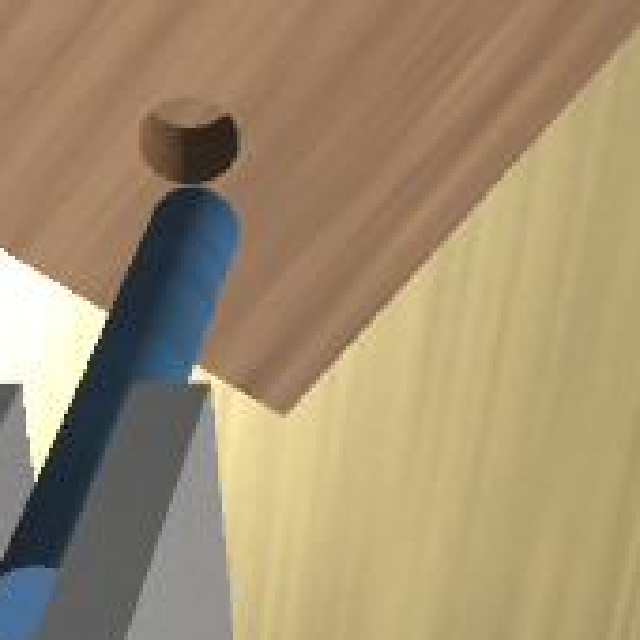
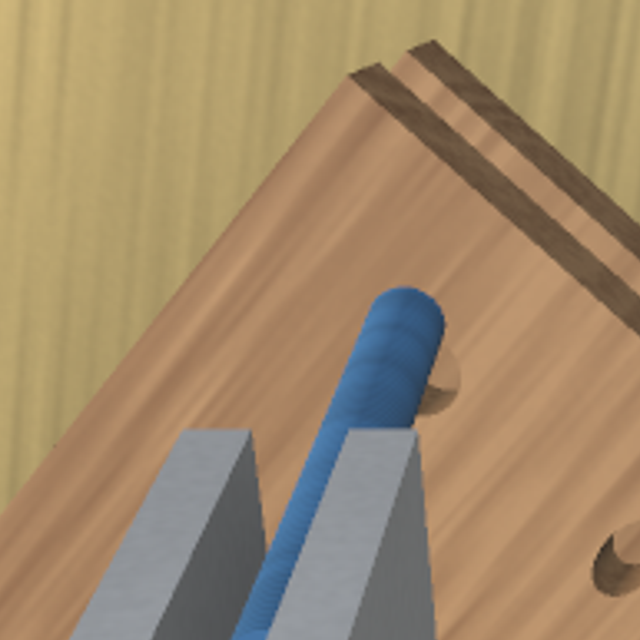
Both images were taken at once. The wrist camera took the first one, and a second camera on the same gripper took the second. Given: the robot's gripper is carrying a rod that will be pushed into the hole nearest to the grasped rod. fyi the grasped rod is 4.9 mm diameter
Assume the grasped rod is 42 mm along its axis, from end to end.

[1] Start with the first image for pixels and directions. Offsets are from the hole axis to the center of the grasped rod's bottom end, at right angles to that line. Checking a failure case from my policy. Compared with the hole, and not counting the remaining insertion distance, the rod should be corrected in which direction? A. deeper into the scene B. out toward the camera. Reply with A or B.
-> B
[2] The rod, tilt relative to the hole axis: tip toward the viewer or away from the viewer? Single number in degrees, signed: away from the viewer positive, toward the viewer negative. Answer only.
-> 8.8
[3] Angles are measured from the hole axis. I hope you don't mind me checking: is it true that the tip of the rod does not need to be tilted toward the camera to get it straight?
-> No
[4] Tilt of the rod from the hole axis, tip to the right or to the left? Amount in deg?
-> right, 8.8°
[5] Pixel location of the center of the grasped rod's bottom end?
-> (195, 227)
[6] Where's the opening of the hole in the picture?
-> (189, 141)
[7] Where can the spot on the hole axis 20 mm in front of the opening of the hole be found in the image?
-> (191, 344)
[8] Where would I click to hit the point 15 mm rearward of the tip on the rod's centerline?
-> (150, 341)
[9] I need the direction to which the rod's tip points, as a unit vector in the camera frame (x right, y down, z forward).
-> [0.00, -0.49, 0.87]
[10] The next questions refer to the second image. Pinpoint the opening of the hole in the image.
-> (419, 375)
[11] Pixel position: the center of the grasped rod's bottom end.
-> (406, 322)
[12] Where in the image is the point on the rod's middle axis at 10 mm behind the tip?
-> (381, 388)
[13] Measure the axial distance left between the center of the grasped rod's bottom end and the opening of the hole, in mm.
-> 2.4 mm
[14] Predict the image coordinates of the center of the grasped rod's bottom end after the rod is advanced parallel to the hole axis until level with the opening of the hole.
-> (418, 313)
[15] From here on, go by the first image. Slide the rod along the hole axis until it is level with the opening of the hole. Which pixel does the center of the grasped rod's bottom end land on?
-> (194, 204)
